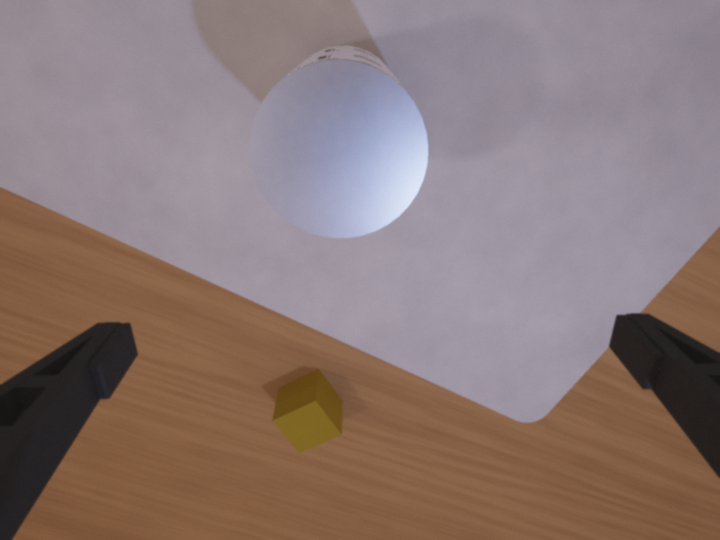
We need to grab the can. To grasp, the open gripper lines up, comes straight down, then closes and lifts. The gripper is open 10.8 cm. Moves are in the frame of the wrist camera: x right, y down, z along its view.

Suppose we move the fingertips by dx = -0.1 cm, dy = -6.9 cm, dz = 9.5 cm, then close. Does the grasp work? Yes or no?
Yes

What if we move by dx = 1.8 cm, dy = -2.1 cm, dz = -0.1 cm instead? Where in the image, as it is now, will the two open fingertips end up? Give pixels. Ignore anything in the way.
(212, 244) and (693, 236)

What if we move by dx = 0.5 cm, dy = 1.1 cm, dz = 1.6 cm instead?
(179, 374) and (599, 367)

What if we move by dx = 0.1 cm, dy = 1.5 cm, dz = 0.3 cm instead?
(147, 400) and (610, 392)

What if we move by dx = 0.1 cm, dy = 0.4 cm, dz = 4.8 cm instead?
(204, 330) and (541, 324)
